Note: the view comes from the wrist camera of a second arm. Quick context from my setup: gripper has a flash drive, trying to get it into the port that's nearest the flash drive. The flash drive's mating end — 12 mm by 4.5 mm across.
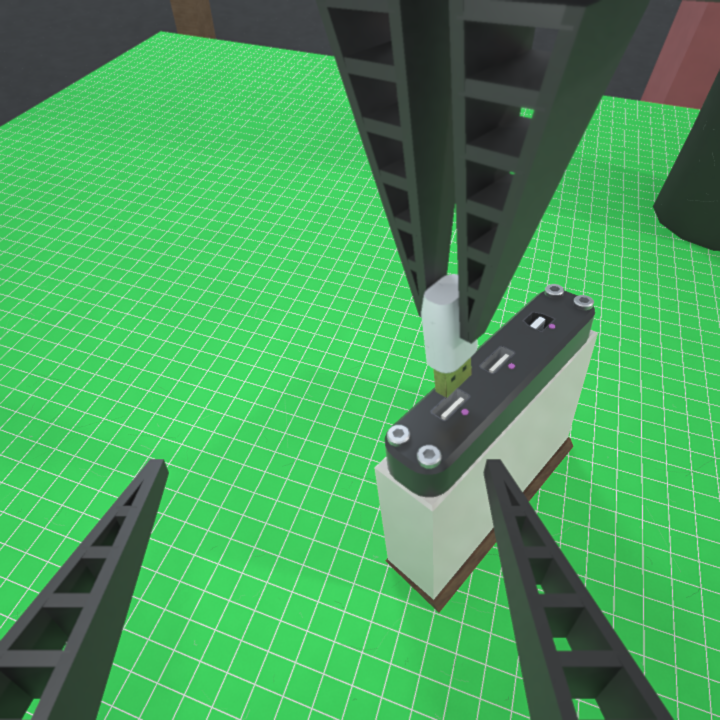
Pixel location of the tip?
[453, 383]

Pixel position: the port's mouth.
[450, 404]

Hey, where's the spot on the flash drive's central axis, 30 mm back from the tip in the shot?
[448, 305]

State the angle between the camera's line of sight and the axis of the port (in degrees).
41°

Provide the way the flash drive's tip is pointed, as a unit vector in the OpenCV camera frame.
[0.17, 0.70, 0.69]

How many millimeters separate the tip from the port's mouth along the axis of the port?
8.5 mm

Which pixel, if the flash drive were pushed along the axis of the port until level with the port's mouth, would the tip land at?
[453, 401]

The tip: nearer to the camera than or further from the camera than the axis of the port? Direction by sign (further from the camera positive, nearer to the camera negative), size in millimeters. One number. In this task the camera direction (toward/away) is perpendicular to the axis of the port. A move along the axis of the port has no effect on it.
1.0

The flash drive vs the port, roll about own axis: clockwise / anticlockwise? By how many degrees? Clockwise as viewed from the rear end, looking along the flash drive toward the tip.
Clockwise, 1°

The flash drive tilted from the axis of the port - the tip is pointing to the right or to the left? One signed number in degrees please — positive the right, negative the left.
4

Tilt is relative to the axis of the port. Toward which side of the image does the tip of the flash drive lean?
Right

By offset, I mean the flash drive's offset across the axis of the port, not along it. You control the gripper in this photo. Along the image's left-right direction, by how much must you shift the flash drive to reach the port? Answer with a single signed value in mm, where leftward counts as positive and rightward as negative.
+0.7 mm

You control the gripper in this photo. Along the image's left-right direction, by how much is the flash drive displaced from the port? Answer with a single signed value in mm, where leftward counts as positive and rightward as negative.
-0.7 mm
